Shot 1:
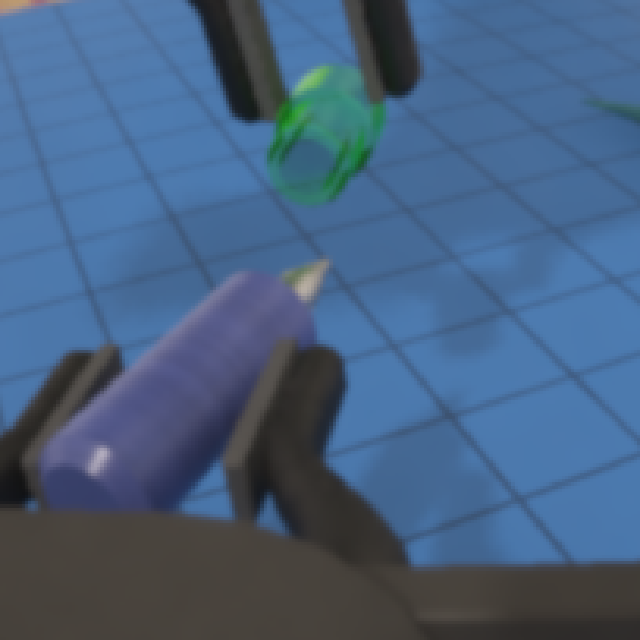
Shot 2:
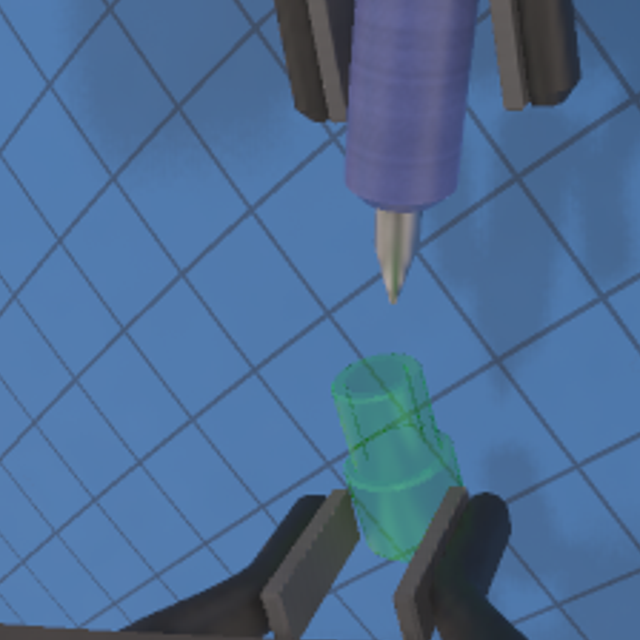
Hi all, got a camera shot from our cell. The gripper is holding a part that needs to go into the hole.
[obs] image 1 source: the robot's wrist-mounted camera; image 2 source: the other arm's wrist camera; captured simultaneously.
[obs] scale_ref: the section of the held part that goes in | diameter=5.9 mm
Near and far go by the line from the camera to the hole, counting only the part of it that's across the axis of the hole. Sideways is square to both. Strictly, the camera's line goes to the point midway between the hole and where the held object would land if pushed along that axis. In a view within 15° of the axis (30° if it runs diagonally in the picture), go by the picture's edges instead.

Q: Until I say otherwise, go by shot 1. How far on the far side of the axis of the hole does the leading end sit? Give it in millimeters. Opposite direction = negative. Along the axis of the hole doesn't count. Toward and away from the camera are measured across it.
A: +9.4

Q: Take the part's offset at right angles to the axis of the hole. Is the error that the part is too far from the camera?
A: Yes

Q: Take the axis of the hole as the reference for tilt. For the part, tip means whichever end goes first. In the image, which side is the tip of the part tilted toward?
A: Right

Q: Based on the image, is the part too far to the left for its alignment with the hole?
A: No

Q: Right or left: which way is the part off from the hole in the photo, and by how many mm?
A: Right, 8.0 mm

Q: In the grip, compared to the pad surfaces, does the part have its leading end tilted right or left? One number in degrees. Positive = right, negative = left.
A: +15.1

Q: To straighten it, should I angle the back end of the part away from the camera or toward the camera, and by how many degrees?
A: Toward the camera, 9.0 degrees

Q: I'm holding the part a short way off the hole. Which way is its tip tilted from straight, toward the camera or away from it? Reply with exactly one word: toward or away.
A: toward

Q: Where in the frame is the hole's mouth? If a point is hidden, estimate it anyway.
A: [307, 166]

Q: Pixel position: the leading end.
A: [327, 261]

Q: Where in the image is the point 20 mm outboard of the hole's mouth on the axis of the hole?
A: [273, 227]

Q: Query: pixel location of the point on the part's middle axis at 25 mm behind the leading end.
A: [234, 353]

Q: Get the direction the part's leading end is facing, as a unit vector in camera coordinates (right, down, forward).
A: [0.31, -0.43, 0.85]

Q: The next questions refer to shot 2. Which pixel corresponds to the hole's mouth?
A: [375, 375]

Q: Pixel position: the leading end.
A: [393, 302]

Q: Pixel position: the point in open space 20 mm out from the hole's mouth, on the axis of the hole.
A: [337, 225]

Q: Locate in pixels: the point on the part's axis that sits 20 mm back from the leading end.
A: [402, 161]

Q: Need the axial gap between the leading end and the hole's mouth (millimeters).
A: 3.7

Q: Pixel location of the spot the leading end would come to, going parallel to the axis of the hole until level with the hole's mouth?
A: [399, 327]

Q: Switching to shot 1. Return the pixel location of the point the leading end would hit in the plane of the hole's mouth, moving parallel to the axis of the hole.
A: [332, 249]
